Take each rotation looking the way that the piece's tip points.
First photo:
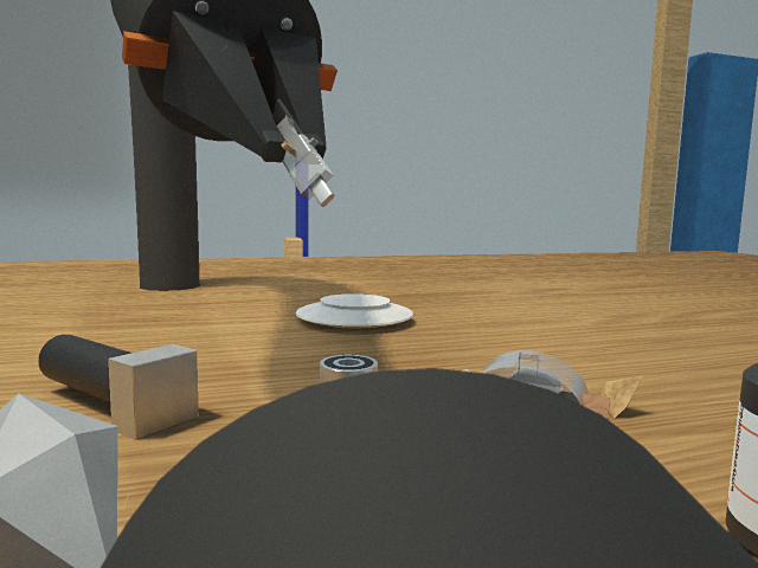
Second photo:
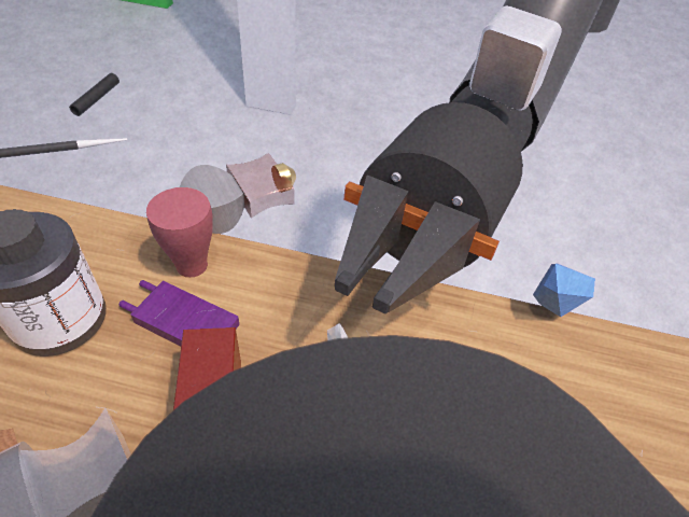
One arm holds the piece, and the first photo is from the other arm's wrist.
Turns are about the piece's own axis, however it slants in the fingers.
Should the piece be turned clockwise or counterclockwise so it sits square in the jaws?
Clockwise

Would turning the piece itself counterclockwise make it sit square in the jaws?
No

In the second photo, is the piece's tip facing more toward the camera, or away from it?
Away
